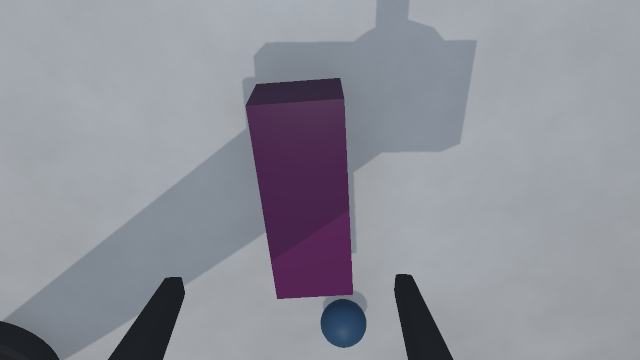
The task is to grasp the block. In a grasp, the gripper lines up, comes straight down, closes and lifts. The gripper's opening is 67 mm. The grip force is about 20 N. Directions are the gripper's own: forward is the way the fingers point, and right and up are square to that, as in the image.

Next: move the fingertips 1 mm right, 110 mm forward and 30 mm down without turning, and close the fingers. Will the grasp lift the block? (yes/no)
yes

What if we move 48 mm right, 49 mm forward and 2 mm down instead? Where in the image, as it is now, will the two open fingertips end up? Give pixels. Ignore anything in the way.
[330, 207] and [487, 205]

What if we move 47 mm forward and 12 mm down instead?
[219, 230] and [374, 228]

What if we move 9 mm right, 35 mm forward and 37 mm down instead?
[242, 293] and [396, 291]

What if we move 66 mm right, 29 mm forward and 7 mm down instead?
[379, 244] and [552, 242]
